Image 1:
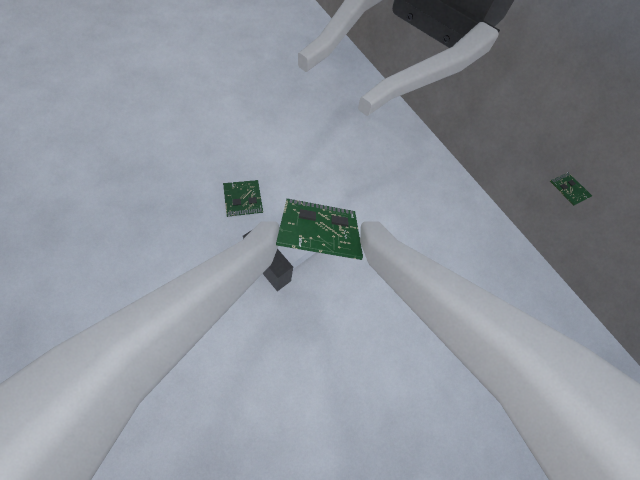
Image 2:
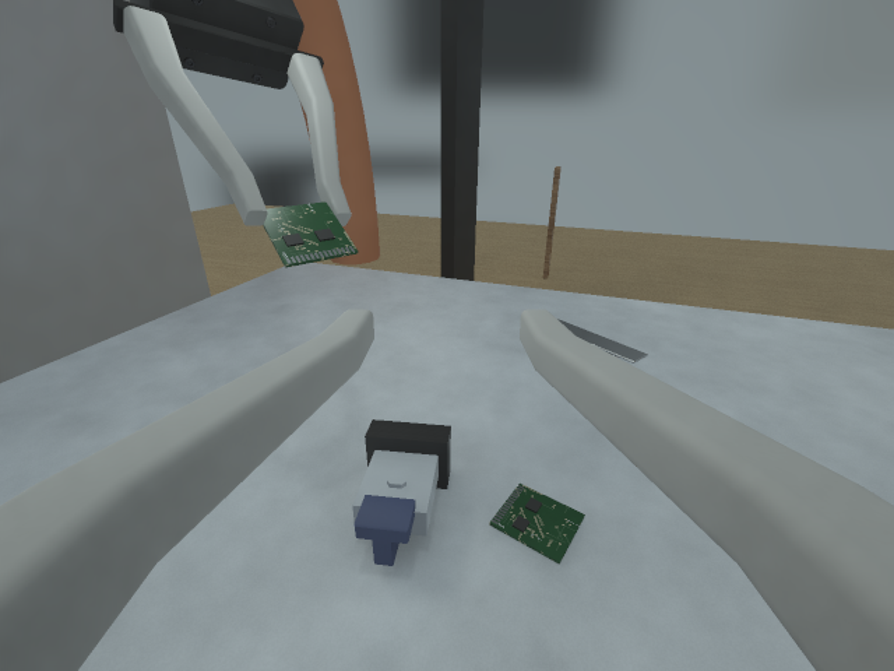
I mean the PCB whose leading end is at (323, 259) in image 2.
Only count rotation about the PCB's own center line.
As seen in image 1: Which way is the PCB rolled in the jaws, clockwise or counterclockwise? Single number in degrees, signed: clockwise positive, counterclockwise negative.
+11

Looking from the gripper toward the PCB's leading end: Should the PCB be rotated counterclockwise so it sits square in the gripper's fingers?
Yes

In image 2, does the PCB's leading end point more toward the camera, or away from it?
Toward
